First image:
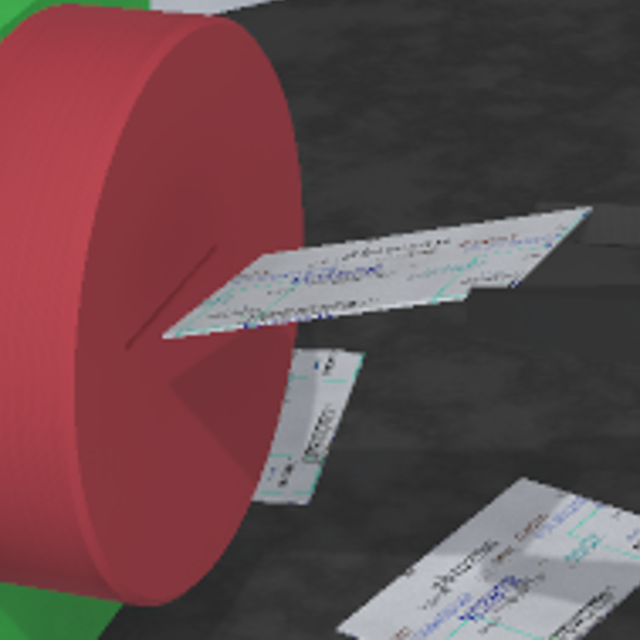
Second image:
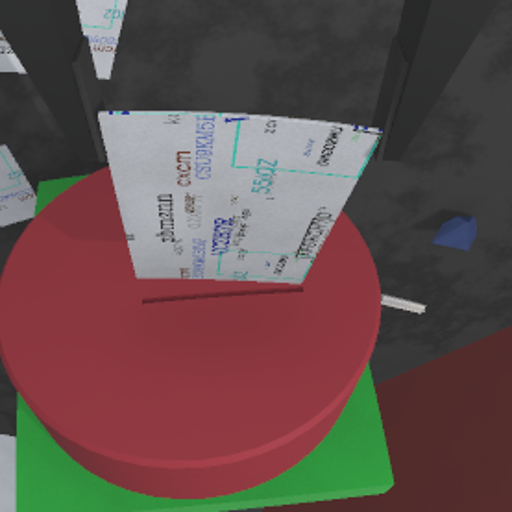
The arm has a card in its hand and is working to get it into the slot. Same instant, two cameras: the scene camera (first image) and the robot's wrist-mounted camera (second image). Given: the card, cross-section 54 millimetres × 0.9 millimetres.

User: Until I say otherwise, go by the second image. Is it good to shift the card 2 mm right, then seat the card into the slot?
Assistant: No. Swing the card's rear end 3° left and 15° away from the camera, pivoting on its leading end. Twist it 6° counterclockwise, as seen from its rear end. Then make that move, and slide it straight in.
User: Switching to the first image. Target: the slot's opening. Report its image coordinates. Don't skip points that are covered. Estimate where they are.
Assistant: (174, 294)
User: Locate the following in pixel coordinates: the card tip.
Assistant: (214, 295)
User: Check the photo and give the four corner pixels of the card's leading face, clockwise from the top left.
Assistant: (164, 333), (259, 256), (260, 260), (165, 336)
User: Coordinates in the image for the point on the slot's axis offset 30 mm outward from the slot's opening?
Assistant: (294, 309)
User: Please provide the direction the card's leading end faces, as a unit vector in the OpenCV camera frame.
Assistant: [-0.87, 0.20, 0.46]
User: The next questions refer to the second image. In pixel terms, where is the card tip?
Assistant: (219, 278)
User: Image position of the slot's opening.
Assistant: (223, 294)
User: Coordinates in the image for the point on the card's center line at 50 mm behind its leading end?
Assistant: (229, 204)
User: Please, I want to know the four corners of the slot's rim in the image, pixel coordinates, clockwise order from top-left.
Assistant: (142, 298), (302, 286), (303, 291), (143, 303)
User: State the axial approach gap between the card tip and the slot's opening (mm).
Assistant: 9 mm
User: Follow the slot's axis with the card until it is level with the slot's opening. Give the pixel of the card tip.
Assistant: (219, 294)
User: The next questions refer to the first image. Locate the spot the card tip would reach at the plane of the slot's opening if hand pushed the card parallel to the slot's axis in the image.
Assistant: (177, 291)
